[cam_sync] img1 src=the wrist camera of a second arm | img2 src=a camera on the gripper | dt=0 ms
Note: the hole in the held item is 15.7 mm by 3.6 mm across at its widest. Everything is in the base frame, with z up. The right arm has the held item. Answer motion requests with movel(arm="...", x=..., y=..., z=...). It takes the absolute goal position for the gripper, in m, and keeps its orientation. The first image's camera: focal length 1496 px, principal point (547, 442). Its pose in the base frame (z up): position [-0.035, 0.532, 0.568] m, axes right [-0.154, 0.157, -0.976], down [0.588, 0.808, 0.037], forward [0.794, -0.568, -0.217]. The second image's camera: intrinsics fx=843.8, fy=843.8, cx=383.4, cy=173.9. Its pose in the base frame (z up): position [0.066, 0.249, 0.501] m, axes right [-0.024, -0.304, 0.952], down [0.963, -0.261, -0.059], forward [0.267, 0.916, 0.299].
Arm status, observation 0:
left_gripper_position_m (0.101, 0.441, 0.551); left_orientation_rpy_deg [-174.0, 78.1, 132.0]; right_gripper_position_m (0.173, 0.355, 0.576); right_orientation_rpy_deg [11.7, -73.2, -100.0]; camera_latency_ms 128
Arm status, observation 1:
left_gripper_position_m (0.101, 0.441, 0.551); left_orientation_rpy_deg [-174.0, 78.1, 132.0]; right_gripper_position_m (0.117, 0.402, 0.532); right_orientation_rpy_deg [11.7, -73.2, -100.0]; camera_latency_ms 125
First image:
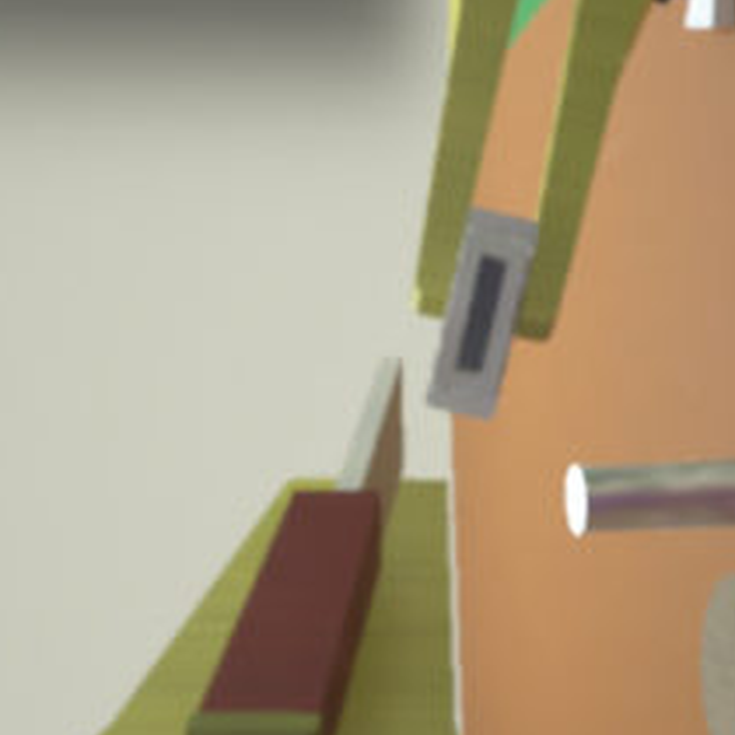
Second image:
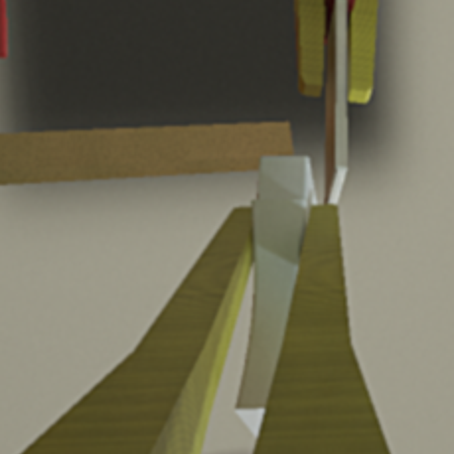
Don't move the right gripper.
movel(arm="right", x=0.117, y=0.402, z=0.532)
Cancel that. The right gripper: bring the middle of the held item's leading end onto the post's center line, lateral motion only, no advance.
movel(arm="right", x=0.127, y=0.407, z=0.542)
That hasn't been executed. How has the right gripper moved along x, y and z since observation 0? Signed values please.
(-0.056, 0.047, -0.044)
